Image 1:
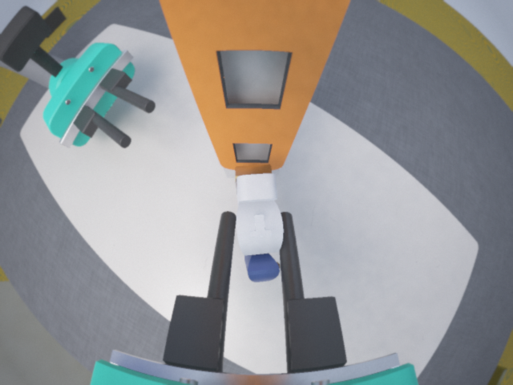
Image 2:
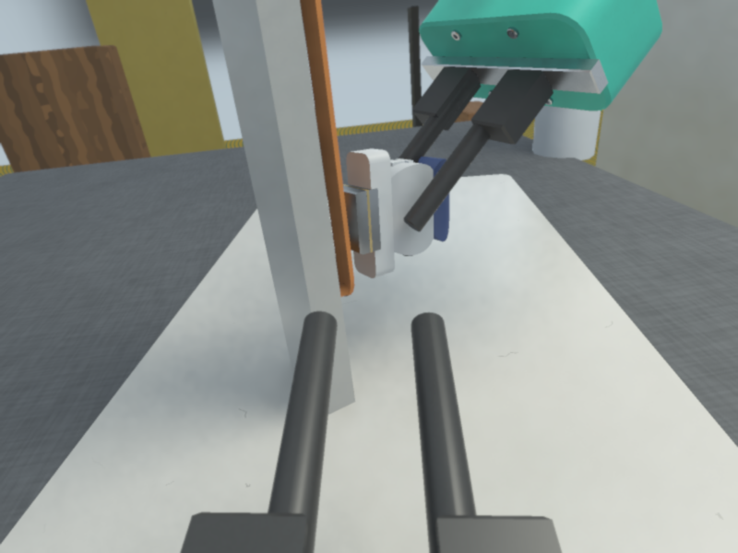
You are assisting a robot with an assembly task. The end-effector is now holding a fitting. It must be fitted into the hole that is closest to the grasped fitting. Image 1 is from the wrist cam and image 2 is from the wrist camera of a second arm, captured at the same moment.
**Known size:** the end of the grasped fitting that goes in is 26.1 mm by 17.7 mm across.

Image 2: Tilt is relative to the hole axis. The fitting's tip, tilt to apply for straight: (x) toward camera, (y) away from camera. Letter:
y
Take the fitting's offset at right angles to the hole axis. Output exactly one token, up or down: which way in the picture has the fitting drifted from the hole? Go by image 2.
down
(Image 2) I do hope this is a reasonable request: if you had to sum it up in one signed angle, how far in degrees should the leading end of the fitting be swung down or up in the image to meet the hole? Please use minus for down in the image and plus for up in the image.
-2°
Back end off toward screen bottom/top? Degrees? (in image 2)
Toward screen bottom, 2°
